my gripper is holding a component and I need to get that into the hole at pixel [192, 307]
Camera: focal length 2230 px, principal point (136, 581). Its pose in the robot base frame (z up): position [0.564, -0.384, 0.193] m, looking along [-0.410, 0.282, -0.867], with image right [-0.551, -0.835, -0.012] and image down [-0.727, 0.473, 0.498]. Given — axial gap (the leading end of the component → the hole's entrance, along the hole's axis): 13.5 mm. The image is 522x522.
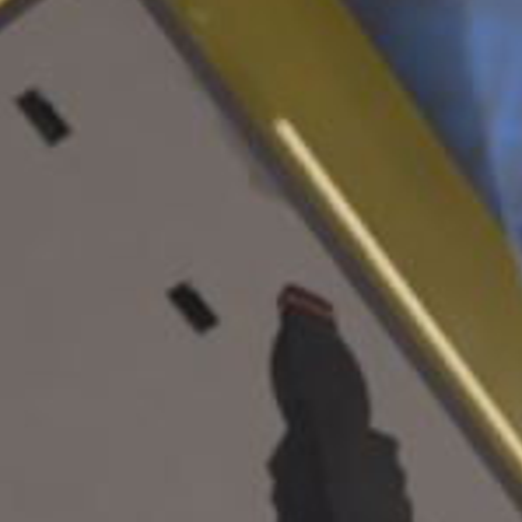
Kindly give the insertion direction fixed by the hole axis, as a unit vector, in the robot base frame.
[0.00, 0.00, -1.00]
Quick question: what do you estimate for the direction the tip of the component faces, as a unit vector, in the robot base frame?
[0.02, 0.01, -1.00]
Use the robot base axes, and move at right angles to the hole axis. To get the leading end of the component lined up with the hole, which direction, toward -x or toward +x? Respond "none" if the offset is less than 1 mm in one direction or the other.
none
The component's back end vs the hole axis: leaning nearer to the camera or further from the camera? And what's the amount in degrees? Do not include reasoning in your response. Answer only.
further, 1°
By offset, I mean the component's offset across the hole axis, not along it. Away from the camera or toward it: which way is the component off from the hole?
toward
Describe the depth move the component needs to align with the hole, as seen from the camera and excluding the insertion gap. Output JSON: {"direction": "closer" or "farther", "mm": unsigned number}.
{"direction": "farther", "mm": 6}
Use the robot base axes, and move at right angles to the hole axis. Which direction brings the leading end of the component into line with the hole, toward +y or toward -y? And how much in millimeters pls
+y, 13 mm
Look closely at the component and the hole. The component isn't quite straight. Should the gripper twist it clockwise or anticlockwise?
clockwise
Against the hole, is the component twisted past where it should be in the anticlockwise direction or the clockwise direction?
anticlockwise
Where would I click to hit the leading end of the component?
(303, 294)
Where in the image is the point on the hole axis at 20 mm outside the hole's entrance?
(195, 389)
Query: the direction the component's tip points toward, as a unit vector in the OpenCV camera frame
[-0.01, -0.51, 0.86]
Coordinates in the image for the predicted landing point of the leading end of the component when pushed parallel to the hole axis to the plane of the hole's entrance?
(296, 243)
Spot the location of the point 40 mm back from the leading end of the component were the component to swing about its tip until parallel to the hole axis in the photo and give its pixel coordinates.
(329, 484)
